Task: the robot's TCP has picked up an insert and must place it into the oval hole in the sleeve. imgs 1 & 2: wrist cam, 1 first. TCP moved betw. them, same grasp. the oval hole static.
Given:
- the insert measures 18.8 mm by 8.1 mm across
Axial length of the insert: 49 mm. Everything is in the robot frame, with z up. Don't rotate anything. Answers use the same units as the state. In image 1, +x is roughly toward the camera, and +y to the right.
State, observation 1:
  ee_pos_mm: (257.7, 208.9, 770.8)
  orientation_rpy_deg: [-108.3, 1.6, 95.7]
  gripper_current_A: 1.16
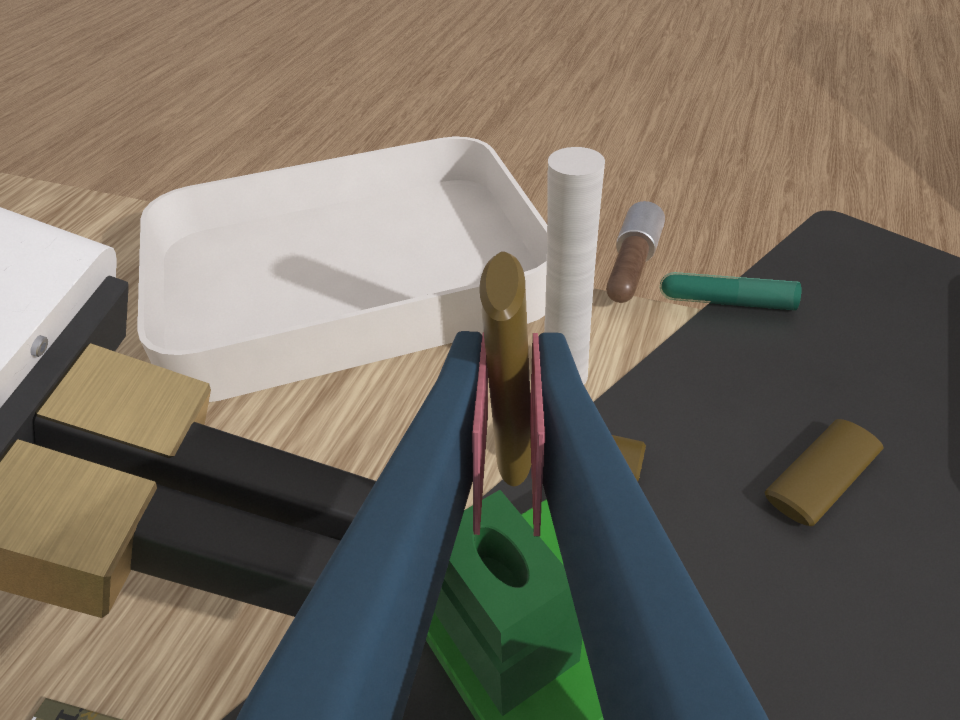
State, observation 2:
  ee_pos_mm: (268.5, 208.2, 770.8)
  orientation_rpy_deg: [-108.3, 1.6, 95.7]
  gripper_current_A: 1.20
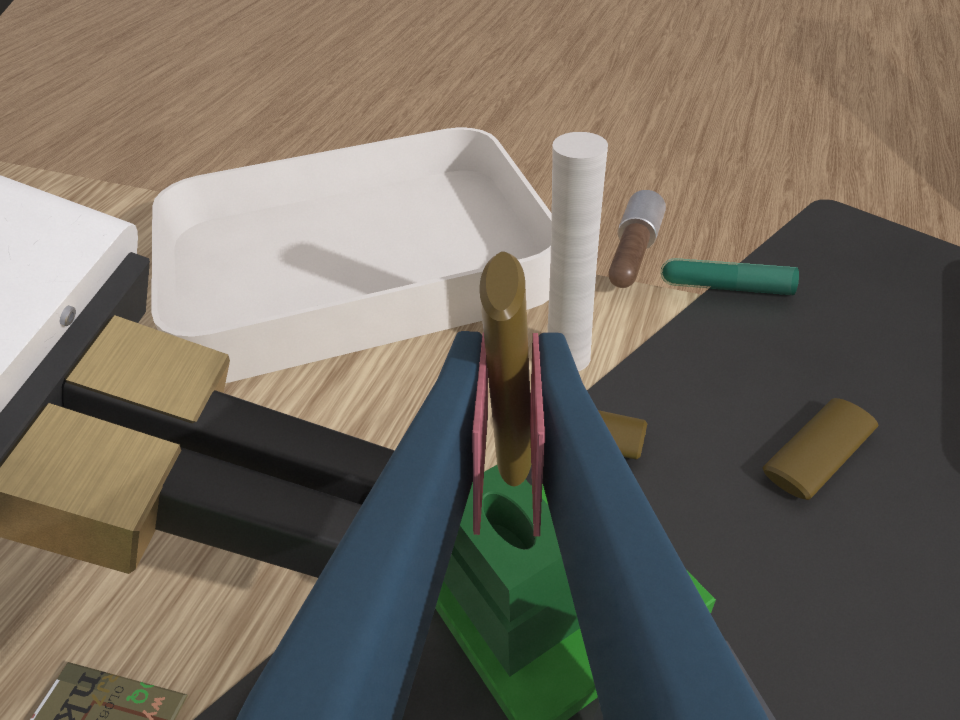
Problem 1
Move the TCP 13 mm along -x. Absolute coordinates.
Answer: (255.5, 208.2, 770.8)
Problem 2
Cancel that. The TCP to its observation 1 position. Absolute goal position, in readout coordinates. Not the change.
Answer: (257.7, 208.9, 770.8)
